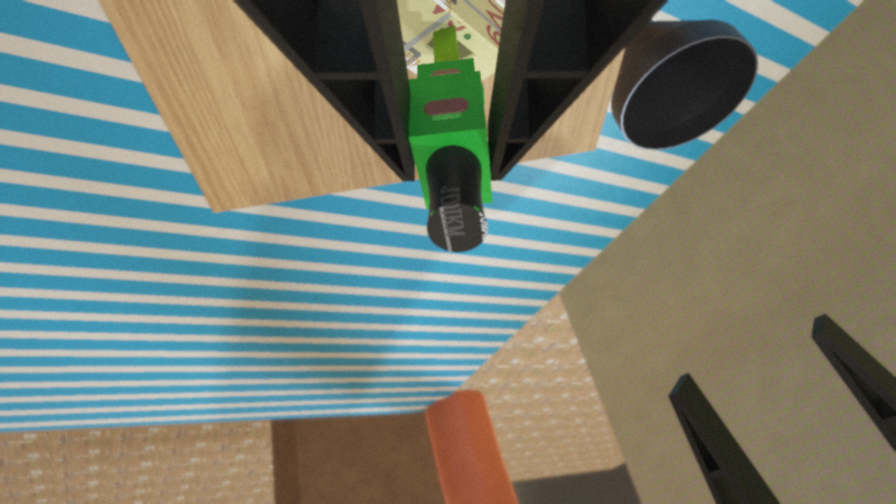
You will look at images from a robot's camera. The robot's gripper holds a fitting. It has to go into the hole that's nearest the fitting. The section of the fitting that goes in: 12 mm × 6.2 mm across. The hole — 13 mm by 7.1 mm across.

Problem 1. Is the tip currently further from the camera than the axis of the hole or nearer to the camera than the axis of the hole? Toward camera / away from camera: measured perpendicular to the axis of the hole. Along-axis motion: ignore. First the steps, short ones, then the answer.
Tip at x=446, y=44, hole at x=449, y=49
Gap along the axis ≈ 1.2 mm
Pushed straight in, it lands at x=446, y=41
Its miss has a component of 7.8 px nearer to the camera
Scale that way ≈ 2.66 px/mm
Offset = 7.8 / 2.66 = 2.9 mm
So: nearer

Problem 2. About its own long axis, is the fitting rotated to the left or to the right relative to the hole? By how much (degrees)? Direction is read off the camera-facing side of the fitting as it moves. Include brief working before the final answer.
Across its tip, its midline runs from x=435, y=46 to x=457, y=43
Matched to the hole, that would run from x=438, y=51 to x=454, y=38
So it's rolled about 37° to the right
So: right, 37°

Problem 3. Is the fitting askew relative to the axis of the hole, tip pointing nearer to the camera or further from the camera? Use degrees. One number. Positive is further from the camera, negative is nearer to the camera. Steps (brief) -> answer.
Tip at x=446, y=44
50 mm back along its center line: x=454, y=182
If it were straight, that would be at x=449, y=204
The difference has a component of 18.9 px nearer to the camera
At about 2.14 px/mm, that's 18.9 / 2.14 = 8.8 mm
Its back end leans asin(8.8 / 50) = 10° that way, so its tip points further from the camera
So: +10

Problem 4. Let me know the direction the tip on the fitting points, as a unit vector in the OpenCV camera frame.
[-0.04, -0.83, 0.55]
